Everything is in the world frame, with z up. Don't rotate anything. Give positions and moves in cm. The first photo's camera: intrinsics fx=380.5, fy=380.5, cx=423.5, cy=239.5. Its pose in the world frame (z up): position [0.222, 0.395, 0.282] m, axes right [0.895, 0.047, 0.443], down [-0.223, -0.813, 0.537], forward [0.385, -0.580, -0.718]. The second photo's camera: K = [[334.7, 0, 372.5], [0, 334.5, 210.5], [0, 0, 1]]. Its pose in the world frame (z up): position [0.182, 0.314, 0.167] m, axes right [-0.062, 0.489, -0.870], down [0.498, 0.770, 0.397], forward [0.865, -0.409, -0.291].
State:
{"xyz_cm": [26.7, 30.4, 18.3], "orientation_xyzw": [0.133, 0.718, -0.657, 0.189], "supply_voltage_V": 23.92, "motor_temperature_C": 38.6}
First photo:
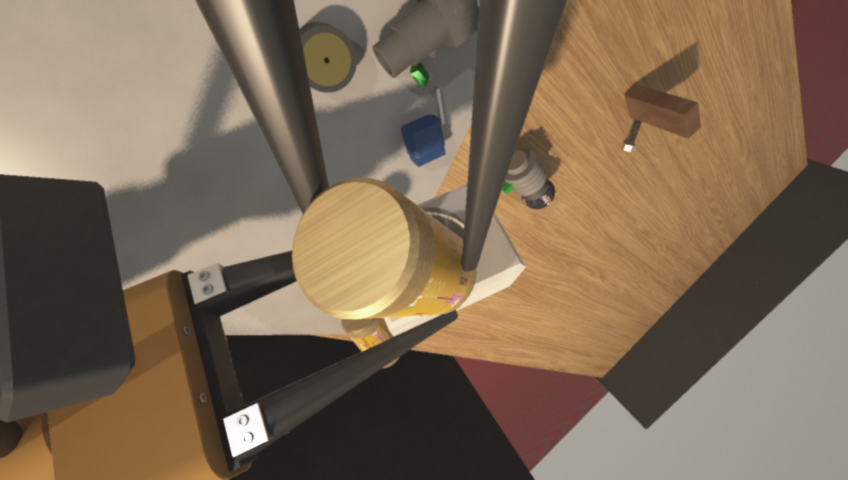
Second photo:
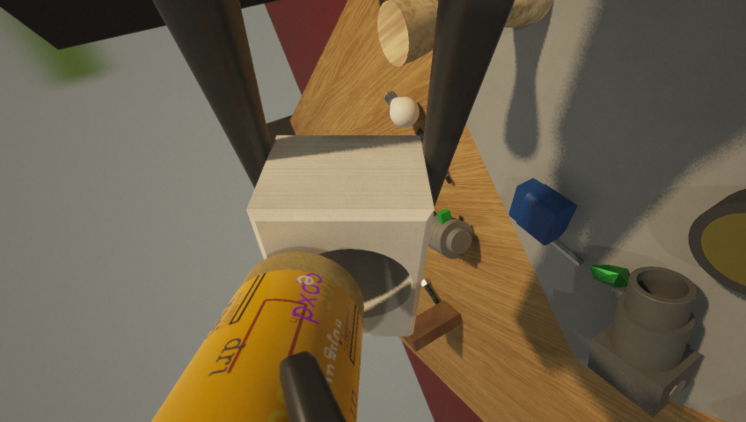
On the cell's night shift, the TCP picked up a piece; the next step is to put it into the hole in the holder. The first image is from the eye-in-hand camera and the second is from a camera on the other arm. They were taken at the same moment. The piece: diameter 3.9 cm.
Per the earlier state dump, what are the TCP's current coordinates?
[26.7, 30.4, 18.3]
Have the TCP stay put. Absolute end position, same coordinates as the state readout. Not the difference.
[26.7, 30.4, 18.3]
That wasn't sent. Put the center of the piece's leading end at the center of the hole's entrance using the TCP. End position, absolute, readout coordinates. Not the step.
[27.3, 30.6, 16.6]
